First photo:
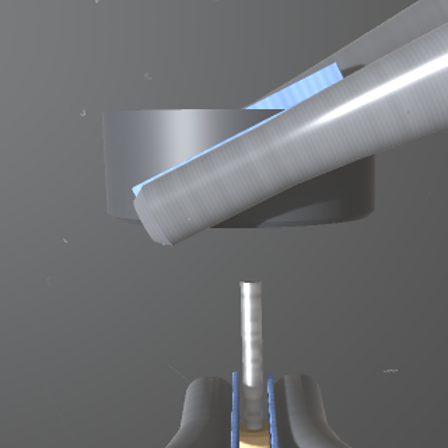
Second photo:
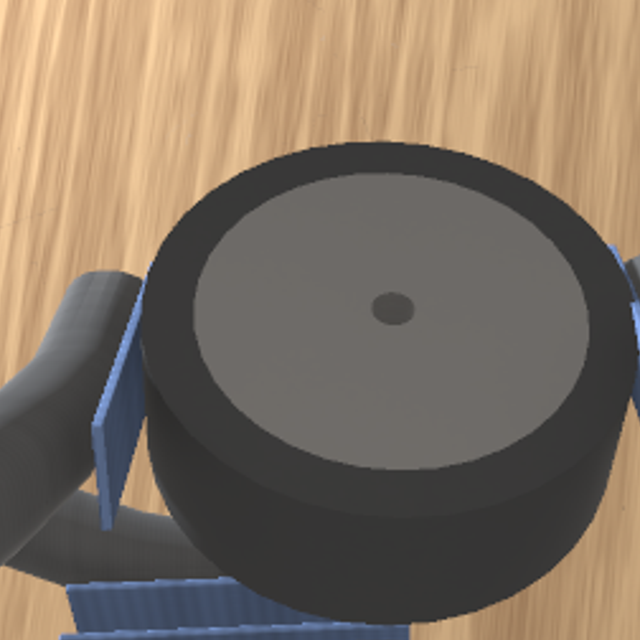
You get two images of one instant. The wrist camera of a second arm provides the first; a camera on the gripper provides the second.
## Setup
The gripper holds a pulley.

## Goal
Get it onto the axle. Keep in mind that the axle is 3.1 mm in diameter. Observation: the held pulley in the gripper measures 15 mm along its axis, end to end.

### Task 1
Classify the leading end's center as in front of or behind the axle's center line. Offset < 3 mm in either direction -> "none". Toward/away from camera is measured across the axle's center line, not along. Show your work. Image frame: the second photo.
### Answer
The second photo: leading end at (381, 426), axle at (365, 502)
The first photo: leading end at (243, 214), axle at (250, 280)
Let g be the gap along the axis, d the offset away from the second photo's camera, and s the offset to the right in the second photo
s ≈ 1.2 mm
In the second photo it looks 6.3 mm out along the axis: 0.58 g + 0.82 d - 0.01 s = 6.3
In the first photo it looks 9.8 mm out along the axis: 0.98 g + 0.01 d + 0.21 s = 9.8
Solving: g = 9.7 mm, d = 0.8 mm
=> none
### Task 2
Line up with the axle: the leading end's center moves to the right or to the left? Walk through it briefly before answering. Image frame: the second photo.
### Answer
Leading end at (381, 426), axle at (365, 502)
Gap along the axis ≈ 9.7 mm
Pushed straight on, it lands at (379, 494)
Its miss has a component of 14.0 px to the right
Scale that way ≈ 11.32 px/mm
Offset = 14.0 / 11.32 = 1.2 mm
=> left
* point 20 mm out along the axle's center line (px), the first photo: (247, 144)
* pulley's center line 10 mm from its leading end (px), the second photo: (389, 348)
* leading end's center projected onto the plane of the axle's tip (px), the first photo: (244, 278)
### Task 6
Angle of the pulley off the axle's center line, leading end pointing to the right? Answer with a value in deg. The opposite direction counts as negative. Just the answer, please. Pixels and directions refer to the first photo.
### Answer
0
